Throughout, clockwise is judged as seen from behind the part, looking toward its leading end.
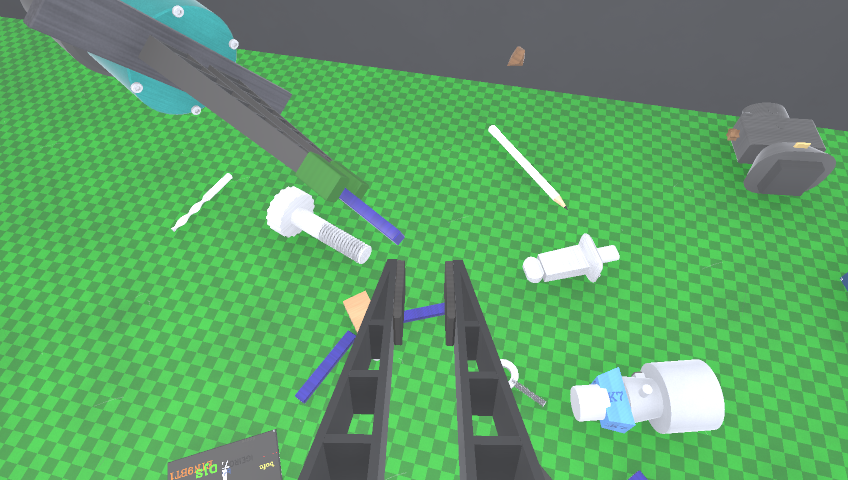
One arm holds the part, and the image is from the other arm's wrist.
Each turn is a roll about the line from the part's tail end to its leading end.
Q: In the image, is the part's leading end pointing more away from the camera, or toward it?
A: Toward
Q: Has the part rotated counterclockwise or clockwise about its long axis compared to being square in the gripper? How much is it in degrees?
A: 15° counterclockwise
